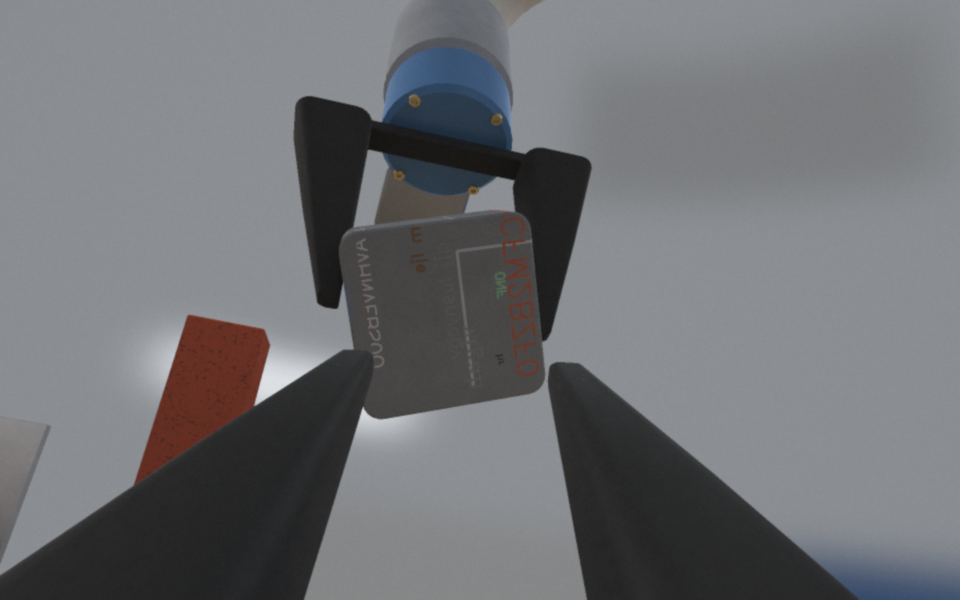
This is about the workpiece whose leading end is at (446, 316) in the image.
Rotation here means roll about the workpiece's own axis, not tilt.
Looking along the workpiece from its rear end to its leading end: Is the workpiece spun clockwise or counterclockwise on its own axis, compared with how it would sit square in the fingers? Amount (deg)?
18.0 degrees clockwise
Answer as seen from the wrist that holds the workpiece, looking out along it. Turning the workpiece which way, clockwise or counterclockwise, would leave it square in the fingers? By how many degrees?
18.0 degrees counterclockwise
